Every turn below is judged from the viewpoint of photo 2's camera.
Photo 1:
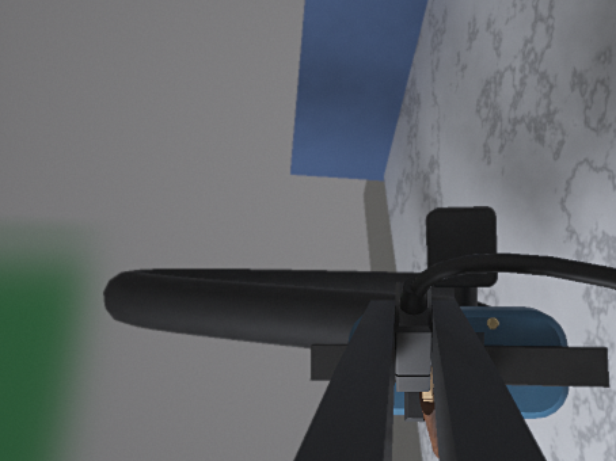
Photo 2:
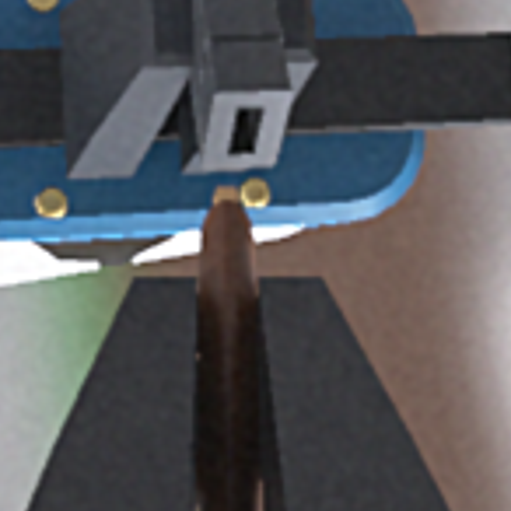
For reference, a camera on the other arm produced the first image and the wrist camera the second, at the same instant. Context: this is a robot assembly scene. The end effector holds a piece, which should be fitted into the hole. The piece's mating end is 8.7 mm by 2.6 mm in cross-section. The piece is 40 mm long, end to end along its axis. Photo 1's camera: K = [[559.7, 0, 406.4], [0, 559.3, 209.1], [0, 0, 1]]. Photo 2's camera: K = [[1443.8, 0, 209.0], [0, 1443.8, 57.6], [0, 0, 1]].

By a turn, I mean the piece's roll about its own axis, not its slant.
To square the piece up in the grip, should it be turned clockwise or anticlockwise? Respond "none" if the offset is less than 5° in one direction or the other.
none
